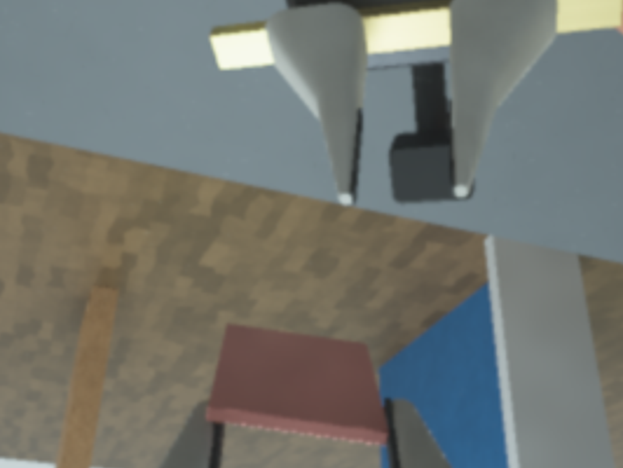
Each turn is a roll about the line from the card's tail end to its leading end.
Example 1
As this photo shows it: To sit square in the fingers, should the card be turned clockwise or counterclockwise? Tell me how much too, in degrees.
counterclockwise, 9°
